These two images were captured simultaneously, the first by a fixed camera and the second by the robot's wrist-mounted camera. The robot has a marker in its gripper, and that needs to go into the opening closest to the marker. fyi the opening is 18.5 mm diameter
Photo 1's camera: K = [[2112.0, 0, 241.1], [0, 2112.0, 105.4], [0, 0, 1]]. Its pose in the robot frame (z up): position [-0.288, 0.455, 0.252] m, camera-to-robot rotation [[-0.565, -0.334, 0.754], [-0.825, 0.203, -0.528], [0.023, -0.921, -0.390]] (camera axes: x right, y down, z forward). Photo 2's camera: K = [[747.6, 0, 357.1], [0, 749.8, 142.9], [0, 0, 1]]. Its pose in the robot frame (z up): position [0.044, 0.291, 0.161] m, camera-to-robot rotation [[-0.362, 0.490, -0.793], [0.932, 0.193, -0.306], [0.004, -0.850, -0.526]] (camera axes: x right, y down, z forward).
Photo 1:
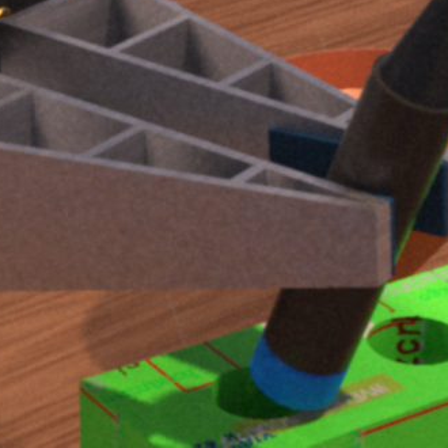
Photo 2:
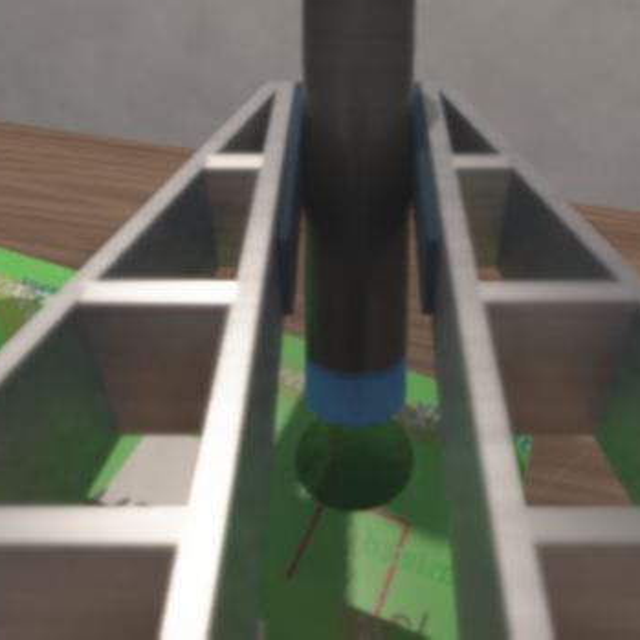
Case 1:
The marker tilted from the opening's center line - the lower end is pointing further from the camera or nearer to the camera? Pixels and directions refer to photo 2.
Nearer
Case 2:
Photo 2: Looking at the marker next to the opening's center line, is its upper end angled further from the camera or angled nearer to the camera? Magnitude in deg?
20° further
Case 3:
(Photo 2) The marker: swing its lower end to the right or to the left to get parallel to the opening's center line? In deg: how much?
0°
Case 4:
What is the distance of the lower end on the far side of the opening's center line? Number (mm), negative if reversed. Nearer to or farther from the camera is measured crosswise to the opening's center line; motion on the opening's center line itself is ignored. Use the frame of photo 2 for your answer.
7
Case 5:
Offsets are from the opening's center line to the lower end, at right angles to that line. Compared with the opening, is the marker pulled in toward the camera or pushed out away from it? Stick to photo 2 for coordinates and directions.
Pushed out
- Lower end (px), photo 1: (292, 381)
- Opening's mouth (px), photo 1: (261, 392)
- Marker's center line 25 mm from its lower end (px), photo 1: (338, 274)
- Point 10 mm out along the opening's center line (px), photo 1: (262, 342)
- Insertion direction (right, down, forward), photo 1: [-0.02, 0.92, 0.39]
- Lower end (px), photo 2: (355, 401)
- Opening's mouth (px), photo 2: (354, 455)
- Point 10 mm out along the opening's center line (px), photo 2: (354, 413)
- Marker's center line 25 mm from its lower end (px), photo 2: (356, 251)
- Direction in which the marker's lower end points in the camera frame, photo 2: [-0.01, 0.98, 0.21]
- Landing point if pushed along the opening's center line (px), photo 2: (355, 420)
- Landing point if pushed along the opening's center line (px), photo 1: (291, 404)
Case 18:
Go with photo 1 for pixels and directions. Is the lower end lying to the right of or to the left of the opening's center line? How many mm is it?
5 mm right
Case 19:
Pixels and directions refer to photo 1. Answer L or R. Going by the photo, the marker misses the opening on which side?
R
